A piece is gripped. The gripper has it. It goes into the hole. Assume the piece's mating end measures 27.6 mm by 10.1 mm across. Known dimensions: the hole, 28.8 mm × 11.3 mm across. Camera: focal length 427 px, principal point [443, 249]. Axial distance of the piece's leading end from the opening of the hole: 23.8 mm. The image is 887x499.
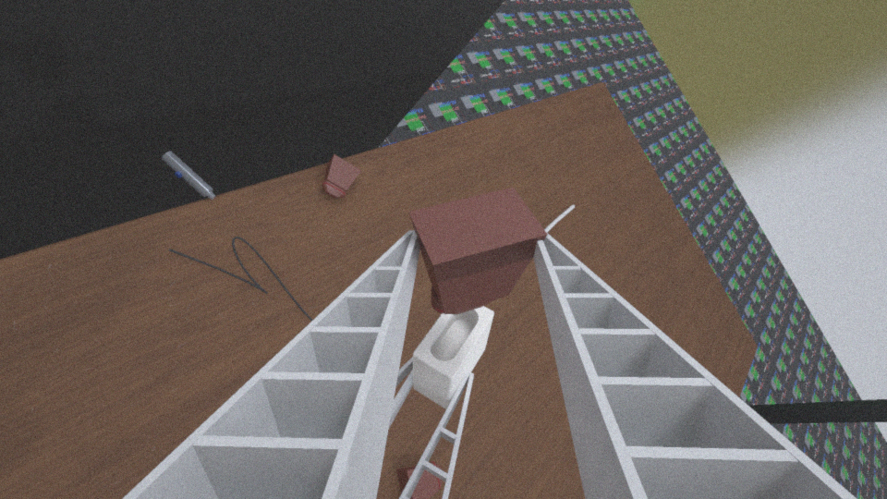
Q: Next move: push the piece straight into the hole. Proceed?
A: Not yet. Roll the piece 38° anticlockwise, as seen from its back end. Move the piece 3 mm to the left and 2 mm further from the camera. Then slide it straight in.
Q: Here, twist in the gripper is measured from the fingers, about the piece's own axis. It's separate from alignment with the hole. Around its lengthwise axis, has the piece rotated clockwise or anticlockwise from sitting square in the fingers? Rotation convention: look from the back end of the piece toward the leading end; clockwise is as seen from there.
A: anticlockwise
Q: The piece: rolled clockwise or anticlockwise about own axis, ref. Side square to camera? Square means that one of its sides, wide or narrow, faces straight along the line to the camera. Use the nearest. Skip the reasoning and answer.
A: anticlockwise
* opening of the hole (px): [455, 332]
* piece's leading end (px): [466, 305]
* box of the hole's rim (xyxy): [430, 306, 478, 360]
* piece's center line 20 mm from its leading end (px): [470, 271]
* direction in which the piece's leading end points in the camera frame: [-0.03, 0.66, 0.75]
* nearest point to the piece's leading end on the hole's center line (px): [459, 299]
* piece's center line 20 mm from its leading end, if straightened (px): [472, 272]
